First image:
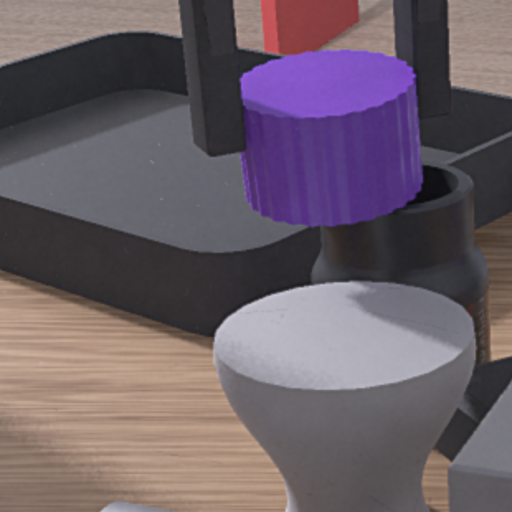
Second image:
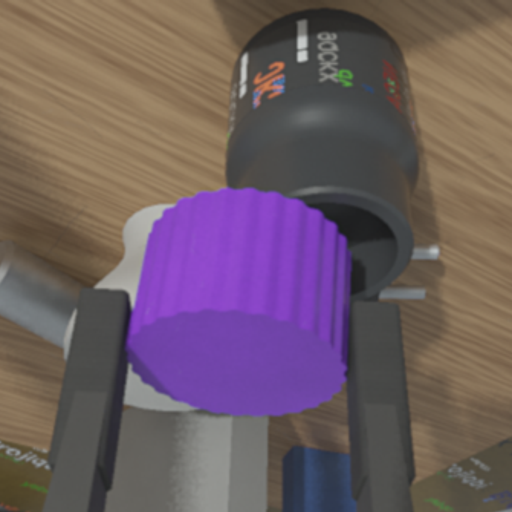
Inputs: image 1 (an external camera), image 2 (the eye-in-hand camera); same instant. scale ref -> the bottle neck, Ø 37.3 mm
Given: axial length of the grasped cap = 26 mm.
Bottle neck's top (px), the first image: (395, 184)
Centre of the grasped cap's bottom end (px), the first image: (334, 187)
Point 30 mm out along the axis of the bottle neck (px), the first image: (389, 60)
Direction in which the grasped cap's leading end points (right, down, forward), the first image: [0.08, 0.83, 0.55]
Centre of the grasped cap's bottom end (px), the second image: (249, 258)
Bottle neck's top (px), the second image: (324, 255)
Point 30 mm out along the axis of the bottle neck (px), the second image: (328, 378)
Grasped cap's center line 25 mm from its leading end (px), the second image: (236, 364)
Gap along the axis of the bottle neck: 2.1 mm
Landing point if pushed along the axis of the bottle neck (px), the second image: (249, 250)
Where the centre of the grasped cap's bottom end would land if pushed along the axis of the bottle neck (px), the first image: (334, 195)
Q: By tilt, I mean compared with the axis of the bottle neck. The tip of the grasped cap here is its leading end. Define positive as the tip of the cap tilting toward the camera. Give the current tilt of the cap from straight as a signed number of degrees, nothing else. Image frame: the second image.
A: 3.7
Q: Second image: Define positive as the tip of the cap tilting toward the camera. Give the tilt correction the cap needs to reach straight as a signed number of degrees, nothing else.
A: -3.7
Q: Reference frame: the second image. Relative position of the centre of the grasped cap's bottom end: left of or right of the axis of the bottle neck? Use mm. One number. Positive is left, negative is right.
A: 15.6
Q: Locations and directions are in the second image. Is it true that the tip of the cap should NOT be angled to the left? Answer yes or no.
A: no
